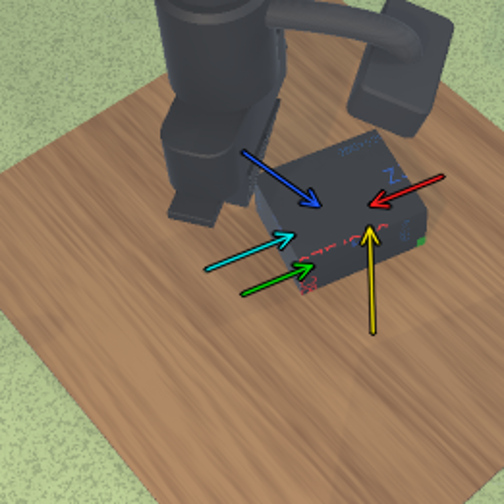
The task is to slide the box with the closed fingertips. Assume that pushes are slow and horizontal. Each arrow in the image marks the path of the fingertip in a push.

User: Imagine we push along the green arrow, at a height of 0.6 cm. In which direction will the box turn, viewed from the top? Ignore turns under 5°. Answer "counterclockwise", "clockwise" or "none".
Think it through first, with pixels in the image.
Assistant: The push goes from (242, 294) to (311, 266).
In the image, it goes mostly right.
The center of mass is at (339, 210). Projected to the push's height, it's at (339, 221).
The push's line passes below the center of mass.
Pushing right, below the center of mass, turns it counterclockwise.
Answer: counterclockwise
